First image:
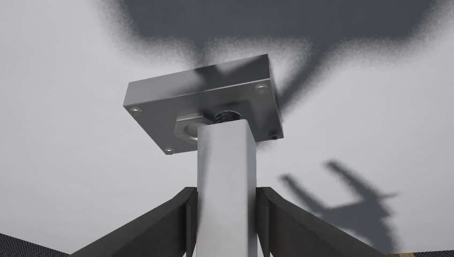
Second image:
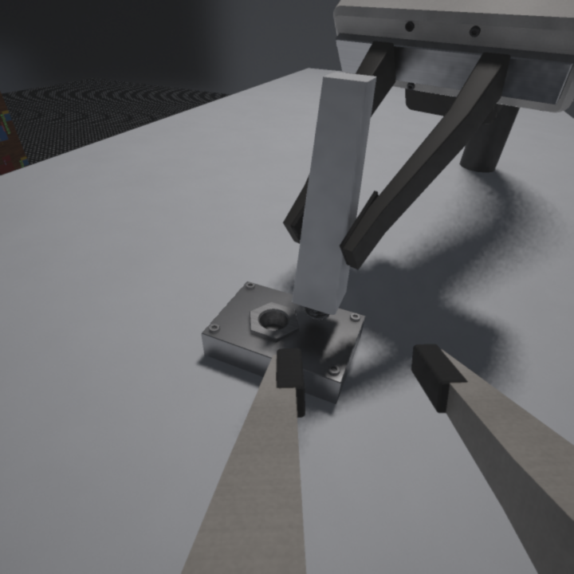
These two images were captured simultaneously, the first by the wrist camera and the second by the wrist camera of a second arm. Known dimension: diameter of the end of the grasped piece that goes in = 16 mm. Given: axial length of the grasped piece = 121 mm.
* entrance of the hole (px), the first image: (198, 131)
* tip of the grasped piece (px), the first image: (228, 118)
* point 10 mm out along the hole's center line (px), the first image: (197, 145)
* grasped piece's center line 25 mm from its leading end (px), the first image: (228, 158)
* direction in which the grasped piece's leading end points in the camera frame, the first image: [0.00, -0.82, 0.58]
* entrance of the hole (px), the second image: (273, 319)
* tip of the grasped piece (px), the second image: (317, 311)
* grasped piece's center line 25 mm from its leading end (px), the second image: (322, 277)
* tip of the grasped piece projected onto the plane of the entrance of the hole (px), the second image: (316, 316)
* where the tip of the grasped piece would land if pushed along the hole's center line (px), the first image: (228, 112)
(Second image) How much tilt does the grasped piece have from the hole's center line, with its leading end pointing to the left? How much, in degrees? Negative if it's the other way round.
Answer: 1
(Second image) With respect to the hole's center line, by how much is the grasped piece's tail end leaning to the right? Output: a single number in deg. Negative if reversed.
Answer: 1
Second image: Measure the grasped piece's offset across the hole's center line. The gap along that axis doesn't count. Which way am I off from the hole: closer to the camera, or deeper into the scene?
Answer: Deeper into the scene.
